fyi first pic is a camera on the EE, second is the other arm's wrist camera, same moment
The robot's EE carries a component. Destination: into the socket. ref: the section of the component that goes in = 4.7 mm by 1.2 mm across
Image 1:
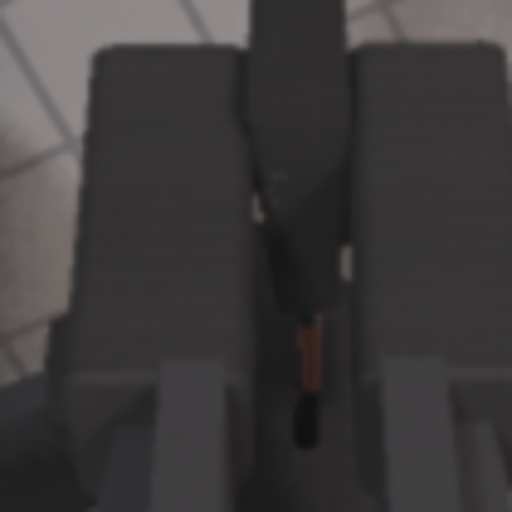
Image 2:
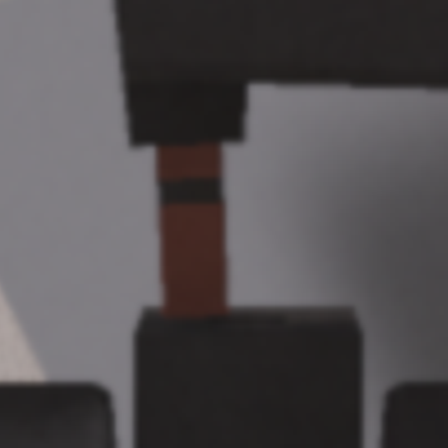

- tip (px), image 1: [311, 364]
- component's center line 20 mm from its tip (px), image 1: [303, 187]
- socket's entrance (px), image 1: [305, 414]
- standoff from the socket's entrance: 0 mm
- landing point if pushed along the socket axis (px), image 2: [195, 318]
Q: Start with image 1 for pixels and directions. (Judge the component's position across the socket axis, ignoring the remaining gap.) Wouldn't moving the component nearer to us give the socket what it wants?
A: Yes
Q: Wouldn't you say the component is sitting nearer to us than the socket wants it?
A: No
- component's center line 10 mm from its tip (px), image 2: [189, 173]
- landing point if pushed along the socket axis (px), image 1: [311, 366]
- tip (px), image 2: [195, 314]
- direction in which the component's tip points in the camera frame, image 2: [0.04, 1.00, 0.05]
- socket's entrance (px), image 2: [248, 319]
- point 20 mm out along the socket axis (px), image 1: [303, 249]
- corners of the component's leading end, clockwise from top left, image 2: [163, 314], [229, 311], [229, 315], [162, 317]
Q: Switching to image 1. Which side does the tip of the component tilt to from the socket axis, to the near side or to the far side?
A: near side
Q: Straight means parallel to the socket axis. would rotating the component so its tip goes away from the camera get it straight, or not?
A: yes
